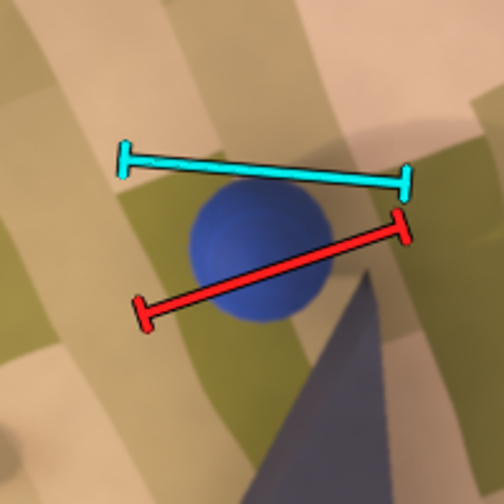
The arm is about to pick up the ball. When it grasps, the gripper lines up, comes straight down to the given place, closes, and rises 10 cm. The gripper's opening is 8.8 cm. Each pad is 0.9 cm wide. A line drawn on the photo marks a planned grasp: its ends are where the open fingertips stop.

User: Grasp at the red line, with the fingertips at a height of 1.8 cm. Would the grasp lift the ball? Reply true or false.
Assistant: true
